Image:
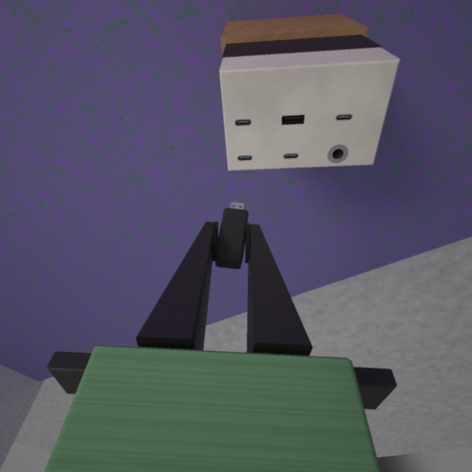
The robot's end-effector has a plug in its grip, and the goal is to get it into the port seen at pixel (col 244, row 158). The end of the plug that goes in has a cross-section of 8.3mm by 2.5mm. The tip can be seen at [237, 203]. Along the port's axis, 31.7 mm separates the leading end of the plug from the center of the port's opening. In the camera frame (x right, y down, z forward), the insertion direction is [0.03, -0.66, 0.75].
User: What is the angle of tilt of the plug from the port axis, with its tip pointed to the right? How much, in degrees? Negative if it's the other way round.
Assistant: 5
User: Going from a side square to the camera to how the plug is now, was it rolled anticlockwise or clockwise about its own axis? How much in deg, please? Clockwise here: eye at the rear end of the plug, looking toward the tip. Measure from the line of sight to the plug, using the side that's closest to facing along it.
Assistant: Anticlockwise, 4 degrees
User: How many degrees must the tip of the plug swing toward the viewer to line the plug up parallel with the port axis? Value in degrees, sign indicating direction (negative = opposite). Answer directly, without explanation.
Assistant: -12
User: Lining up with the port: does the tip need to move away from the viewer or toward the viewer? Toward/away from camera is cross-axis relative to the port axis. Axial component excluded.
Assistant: Toward
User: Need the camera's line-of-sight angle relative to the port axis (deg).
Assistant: 27 degrees
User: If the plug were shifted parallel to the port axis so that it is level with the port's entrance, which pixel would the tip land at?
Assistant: [238, 175]
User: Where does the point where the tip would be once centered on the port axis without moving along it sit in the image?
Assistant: [244, 185]
